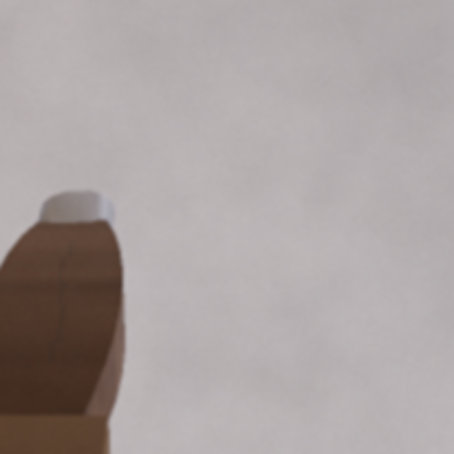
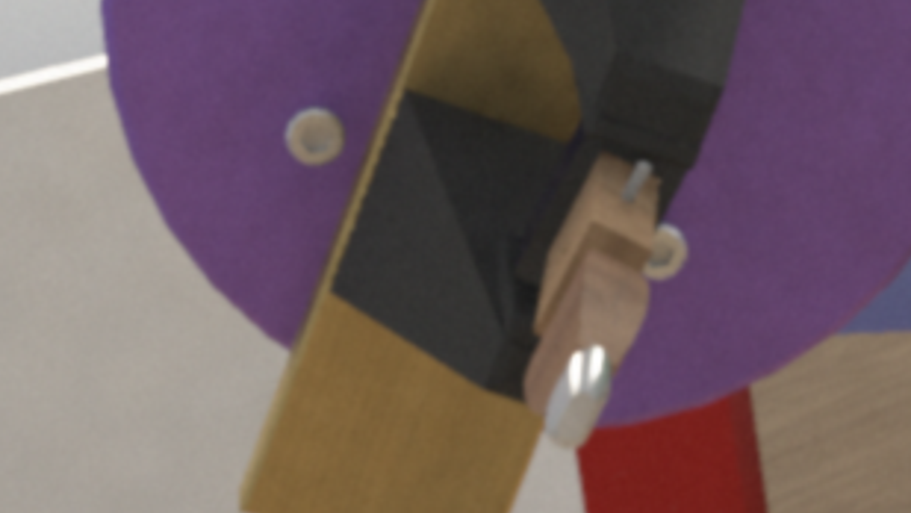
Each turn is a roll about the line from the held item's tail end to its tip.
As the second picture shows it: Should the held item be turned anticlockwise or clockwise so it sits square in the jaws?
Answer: anticlockwise
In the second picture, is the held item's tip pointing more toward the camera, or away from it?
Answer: toward
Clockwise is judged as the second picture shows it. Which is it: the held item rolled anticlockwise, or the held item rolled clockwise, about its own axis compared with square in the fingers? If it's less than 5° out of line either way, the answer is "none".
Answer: clockwise
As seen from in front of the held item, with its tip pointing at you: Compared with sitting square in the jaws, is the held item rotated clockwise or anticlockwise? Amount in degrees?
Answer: clockwise, 6°
